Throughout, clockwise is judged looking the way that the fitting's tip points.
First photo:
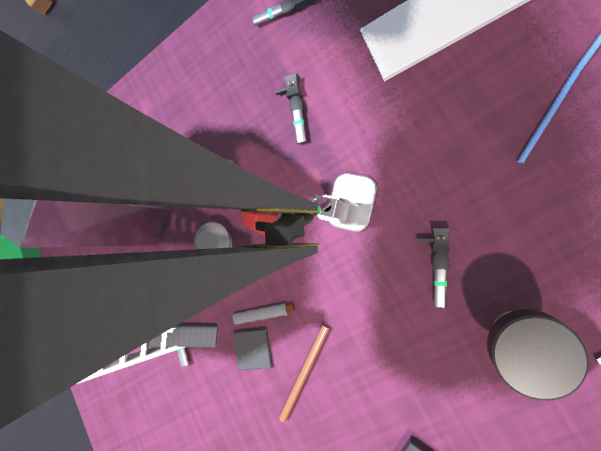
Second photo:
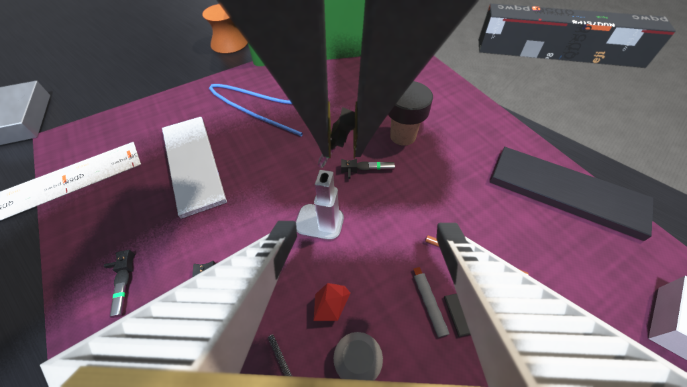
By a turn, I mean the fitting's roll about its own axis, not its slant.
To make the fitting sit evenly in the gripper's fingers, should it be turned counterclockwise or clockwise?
counterclockwise
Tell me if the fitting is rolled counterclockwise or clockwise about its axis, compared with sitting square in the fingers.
clockwise
